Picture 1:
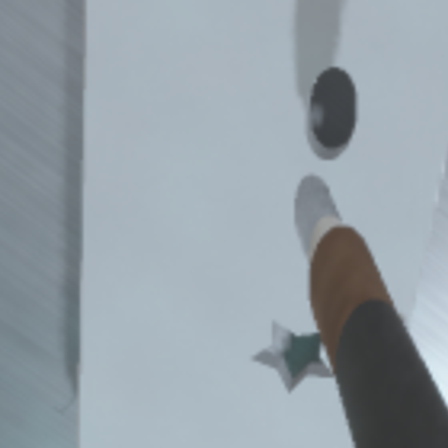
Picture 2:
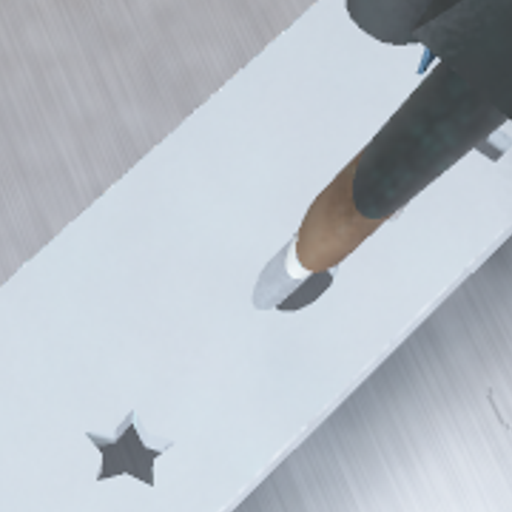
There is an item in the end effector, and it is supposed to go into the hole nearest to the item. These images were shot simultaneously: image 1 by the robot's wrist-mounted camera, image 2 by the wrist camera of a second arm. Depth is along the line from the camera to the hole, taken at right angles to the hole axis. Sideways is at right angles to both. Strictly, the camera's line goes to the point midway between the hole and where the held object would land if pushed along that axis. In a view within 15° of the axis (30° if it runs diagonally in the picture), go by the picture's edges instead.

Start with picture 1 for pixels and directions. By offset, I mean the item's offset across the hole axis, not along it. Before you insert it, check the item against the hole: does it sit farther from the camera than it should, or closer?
Farther
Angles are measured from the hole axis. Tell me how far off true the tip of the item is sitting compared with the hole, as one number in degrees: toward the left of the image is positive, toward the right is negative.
20°
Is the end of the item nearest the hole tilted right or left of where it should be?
left
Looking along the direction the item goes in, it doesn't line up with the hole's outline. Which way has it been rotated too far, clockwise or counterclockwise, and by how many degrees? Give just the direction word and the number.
counterclockwise 11
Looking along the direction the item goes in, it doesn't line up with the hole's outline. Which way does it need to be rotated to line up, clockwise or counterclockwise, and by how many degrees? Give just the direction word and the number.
clockwise 11
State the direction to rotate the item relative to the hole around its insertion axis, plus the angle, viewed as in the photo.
clockwise, 11°
